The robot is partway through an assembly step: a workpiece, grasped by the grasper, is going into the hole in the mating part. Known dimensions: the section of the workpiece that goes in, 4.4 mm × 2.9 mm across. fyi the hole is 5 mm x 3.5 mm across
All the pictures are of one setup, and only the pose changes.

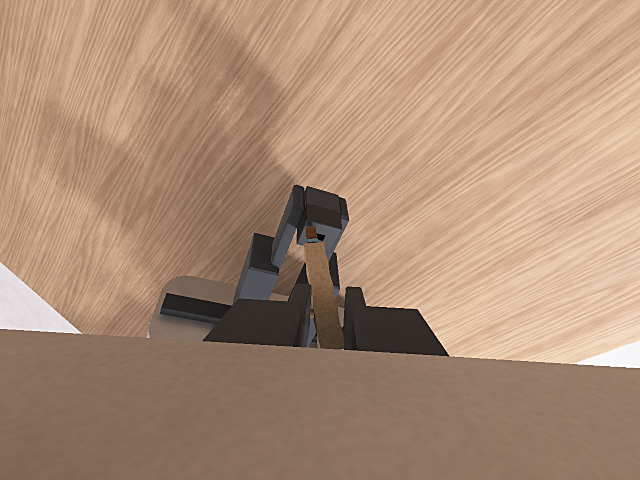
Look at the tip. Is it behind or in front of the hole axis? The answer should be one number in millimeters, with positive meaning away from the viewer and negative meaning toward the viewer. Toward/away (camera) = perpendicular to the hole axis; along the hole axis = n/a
-7
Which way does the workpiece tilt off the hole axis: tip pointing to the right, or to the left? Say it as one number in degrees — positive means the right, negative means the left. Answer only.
-7
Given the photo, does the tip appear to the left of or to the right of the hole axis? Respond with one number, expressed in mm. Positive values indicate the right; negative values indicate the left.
-4
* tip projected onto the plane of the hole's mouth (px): (310, 225)

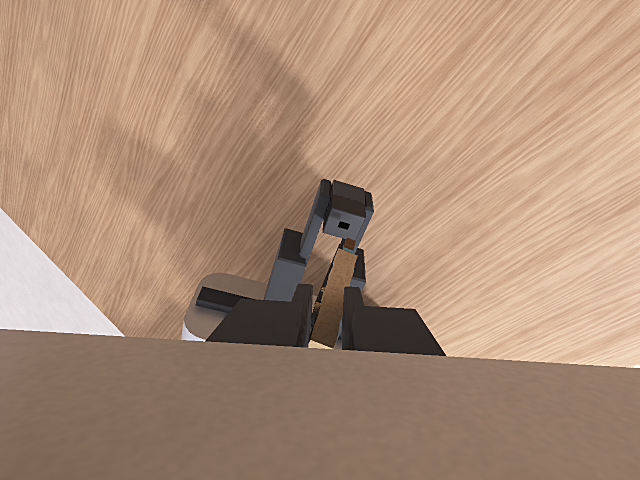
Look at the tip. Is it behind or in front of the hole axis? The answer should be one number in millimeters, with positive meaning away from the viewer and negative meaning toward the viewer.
0
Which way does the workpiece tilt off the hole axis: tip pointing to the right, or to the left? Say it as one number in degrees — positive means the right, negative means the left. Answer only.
10
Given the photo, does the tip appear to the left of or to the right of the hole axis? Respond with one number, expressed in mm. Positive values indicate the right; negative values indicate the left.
3
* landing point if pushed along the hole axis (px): (350, 226)

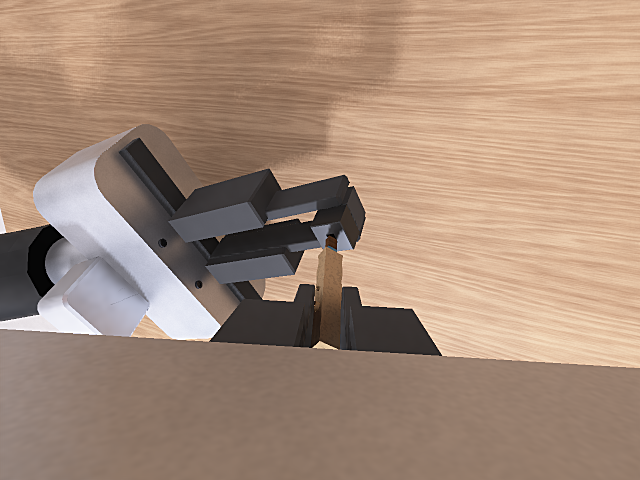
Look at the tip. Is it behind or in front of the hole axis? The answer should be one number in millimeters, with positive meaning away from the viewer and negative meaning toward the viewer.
0
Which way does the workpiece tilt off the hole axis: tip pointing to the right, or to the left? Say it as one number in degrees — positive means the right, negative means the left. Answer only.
-11
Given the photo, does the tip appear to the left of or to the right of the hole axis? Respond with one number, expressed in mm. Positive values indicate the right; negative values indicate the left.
0
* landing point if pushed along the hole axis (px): (331, 238)
